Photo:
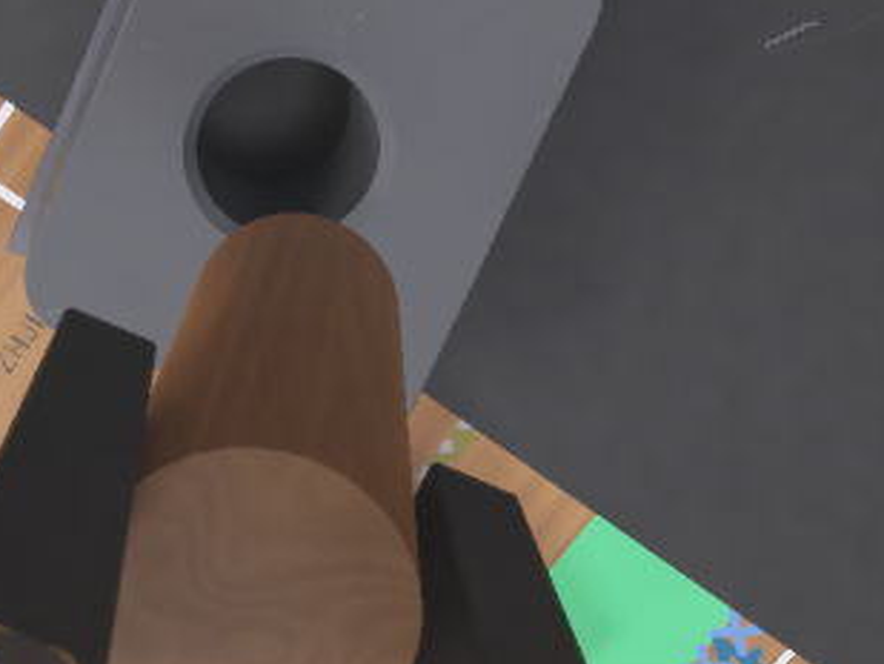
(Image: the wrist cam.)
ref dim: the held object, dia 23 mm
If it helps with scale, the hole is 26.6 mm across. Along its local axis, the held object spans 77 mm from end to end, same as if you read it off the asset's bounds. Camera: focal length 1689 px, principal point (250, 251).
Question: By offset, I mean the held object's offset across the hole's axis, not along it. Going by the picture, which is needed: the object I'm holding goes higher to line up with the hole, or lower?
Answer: higher

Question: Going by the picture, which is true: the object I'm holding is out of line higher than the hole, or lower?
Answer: lower

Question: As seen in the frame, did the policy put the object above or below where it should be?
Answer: Below

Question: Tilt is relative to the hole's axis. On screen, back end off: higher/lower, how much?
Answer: Higher, 2.9°

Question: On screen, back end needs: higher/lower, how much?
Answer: Lower, 2.9°

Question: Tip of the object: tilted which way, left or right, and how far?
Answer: 7.7° to the right

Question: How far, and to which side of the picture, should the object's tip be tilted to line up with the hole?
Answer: 7.7° to the left

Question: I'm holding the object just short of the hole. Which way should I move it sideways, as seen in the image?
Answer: Right.

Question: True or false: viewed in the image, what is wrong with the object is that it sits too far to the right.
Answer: False
